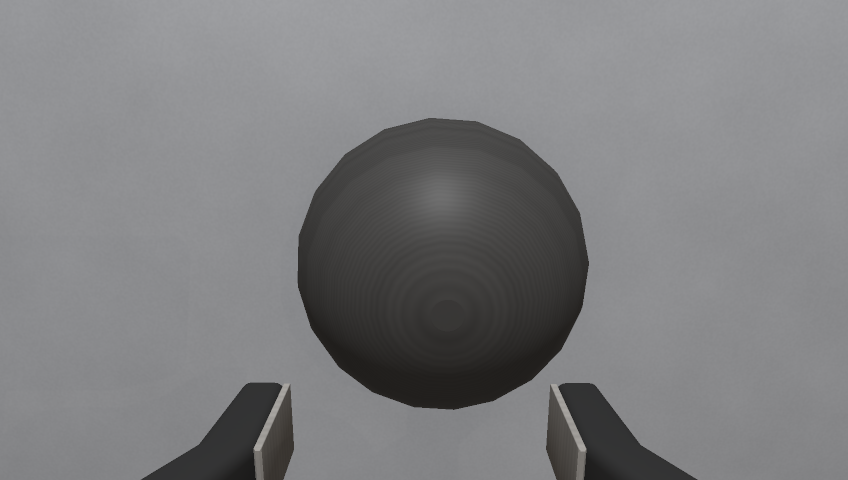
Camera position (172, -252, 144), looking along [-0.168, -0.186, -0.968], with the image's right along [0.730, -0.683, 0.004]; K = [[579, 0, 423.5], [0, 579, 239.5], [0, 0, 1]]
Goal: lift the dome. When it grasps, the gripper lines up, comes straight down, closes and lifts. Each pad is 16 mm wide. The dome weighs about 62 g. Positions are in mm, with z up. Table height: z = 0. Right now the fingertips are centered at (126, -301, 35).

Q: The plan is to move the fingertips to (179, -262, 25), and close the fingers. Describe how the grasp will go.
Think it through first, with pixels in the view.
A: Open fingertips: (344, 102) and (613, 103)
Their height above the table: 25 mm
Way in: clear.
Between the pads: nothing. They close 6 mm to the side of it.
Answer: The fingers miss it, and close on air.

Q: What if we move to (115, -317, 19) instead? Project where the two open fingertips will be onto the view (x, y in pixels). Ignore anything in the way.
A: (321, 452) and (539, 452)
